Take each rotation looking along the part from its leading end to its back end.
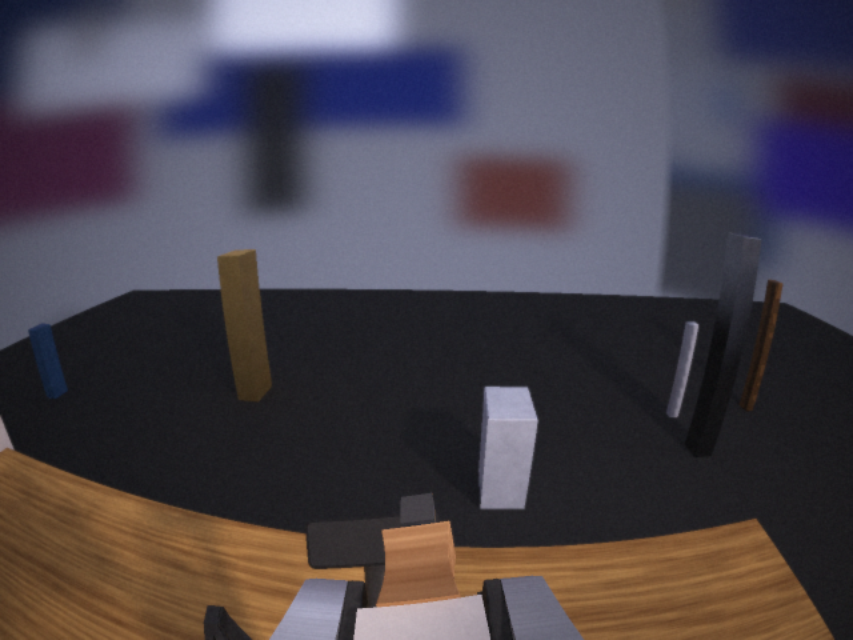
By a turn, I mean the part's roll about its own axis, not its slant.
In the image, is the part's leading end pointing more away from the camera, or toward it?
Away
